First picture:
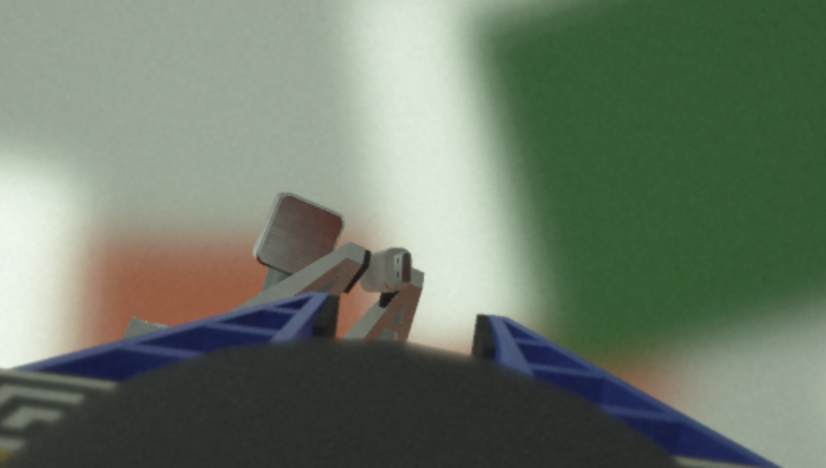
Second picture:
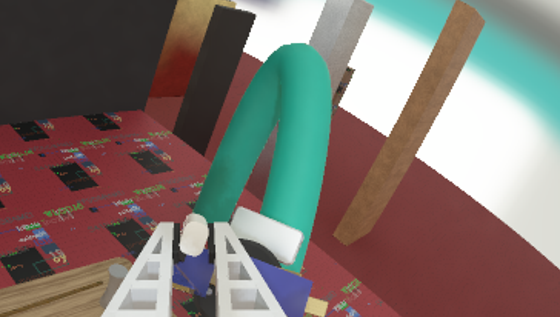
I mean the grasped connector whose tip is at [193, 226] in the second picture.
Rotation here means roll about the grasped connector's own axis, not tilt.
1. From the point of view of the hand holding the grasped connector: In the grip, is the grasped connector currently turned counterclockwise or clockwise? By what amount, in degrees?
clockwise, 19 degrees
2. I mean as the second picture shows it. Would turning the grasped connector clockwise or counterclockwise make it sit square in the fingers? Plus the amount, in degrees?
counterclockwise, 19 degrees
